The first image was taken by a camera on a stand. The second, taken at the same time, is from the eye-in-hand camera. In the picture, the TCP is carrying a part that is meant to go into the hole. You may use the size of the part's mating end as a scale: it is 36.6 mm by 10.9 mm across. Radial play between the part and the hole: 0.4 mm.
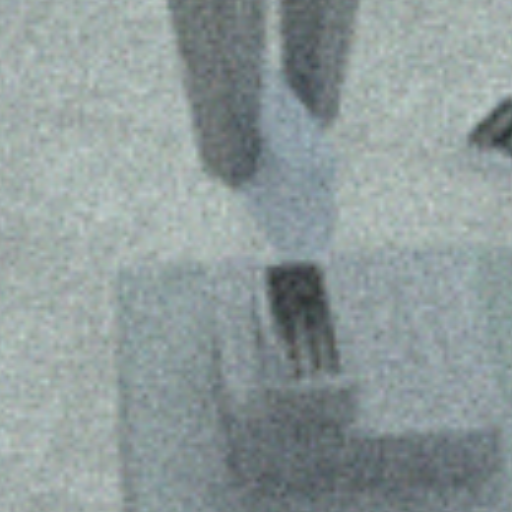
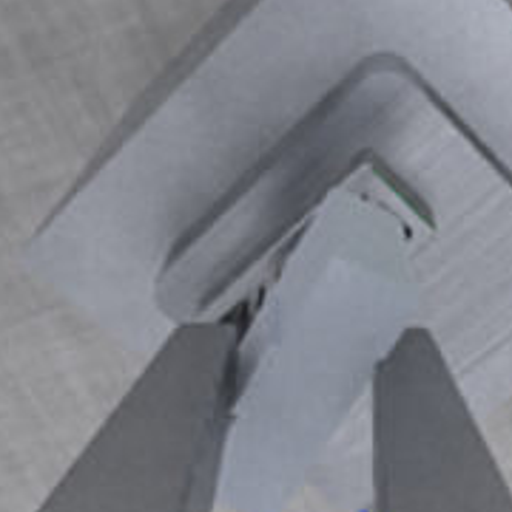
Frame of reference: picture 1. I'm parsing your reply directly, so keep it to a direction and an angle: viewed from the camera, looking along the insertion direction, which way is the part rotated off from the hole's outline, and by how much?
counterclockwise 17°
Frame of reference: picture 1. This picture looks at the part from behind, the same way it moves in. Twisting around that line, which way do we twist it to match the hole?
Clockwise.
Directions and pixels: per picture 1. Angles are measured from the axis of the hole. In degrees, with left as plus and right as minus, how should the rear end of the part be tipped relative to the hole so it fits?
+2°
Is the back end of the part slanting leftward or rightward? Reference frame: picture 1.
It slants rightward.
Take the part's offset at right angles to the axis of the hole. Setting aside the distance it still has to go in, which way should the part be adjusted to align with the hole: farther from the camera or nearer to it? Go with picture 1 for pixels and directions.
Nearer
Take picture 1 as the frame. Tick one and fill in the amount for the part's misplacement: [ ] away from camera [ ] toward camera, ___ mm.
Away from camera, 5.4 mm
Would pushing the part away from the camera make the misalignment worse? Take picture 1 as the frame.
Yes
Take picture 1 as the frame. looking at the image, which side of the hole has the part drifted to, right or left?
left
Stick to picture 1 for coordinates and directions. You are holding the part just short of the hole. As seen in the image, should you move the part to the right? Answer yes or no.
Yes
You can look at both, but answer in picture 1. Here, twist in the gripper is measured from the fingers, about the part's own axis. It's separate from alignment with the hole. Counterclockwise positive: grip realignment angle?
+28°
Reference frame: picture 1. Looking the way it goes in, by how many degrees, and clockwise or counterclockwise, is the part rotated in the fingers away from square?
It's rotated 28° clockwise away from square.
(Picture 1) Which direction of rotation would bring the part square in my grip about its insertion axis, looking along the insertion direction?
Counterclockwise
